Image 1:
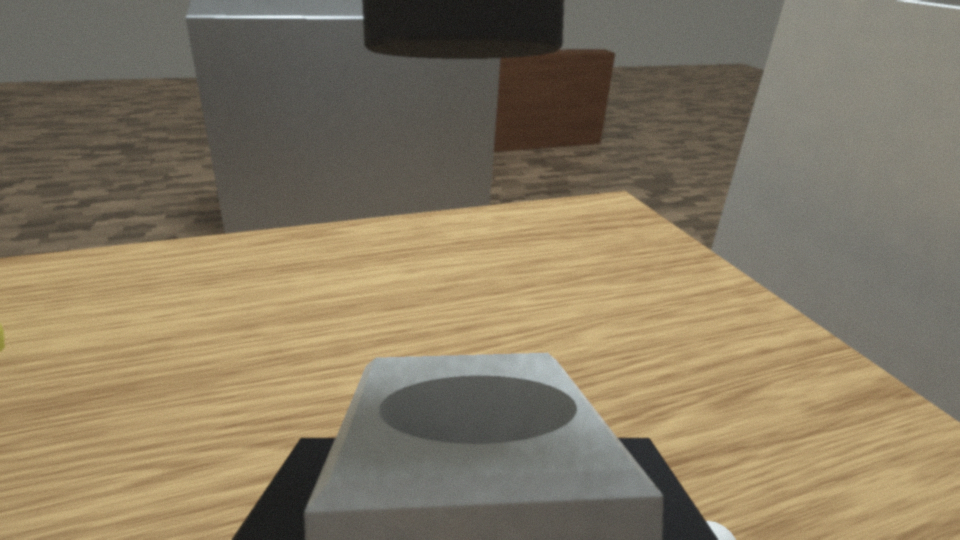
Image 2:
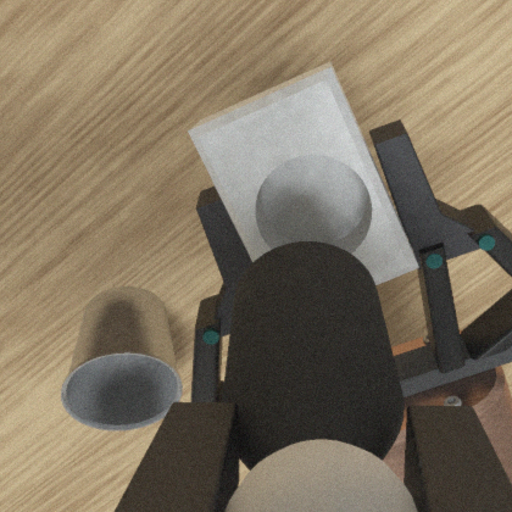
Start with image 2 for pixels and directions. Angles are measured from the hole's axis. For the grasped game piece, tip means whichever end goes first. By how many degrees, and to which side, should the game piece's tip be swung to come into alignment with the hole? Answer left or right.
4 degrees, right
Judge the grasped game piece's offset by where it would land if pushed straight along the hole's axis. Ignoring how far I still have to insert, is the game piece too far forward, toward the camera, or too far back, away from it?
It's too far back.
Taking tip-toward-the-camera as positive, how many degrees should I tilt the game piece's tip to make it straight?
-8 degrees
